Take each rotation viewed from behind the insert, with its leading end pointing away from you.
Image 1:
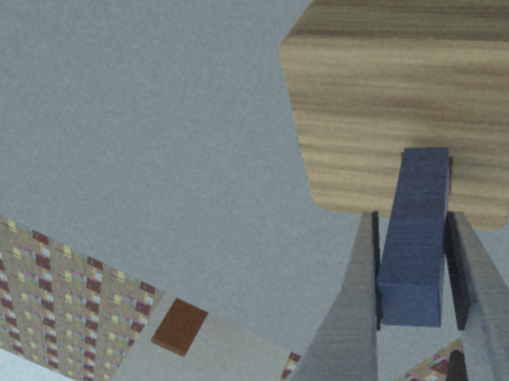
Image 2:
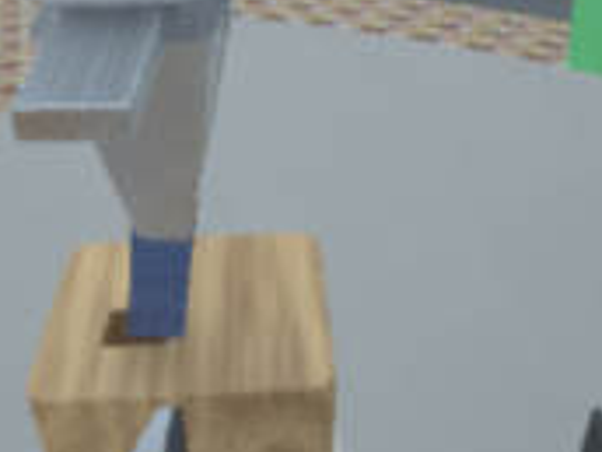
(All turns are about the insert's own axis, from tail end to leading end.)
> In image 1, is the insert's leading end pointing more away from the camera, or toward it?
away
